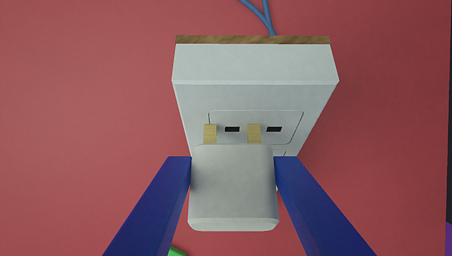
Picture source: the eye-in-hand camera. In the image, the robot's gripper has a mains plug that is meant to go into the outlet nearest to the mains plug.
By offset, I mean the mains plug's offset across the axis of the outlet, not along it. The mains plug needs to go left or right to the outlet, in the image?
Right
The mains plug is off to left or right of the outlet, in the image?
Left
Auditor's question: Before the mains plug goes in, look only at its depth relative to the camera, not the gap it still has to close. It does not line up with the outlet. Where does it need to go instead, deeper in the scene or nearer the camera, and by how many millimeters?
Deeper in the scene, 4.9 mm
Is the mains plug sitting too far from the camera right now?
No
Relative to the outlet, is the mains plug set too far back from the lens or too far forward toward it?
Too far forward toward the lens, 4.9 mm.
